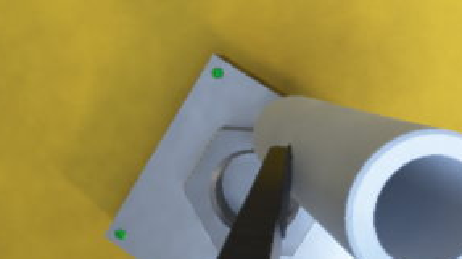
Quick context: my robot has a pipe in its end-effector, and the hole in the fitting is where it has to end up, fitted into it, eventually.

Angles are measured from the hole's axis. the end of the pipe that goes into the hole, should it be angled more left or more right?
right
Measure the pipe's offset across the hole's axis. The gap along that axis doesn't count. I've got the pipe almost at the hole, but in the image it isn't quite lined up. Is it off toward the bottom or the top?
top
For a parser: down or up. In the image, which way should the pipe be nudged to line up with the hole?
down
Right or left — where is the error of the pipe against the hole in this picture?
Right
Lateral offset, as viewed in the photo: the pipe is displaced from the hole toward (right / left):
Right
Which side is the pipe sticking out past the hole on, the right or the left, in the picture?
right
